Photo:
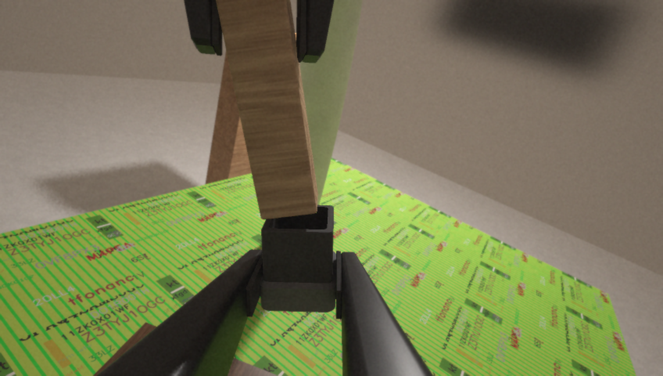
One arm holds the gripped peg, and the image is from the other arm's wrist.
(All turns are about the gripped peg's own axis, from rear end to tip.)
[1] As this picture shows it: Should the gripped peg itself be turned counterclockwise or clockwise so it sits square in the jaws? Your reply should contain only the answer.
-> Counterclockwise
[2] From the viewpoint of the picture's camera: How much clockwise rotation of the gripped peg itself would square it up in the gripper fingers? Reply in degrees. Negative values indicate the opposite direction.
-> -11
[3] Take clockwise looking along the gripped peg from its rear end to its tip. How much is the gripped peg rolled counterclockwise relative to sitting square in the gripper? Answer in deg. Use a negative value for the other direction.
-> -11
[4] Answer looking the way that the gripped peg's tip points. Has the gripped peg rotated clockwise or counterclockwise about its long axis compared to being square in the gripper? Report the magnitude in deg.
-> Clockwise, 11 degrees
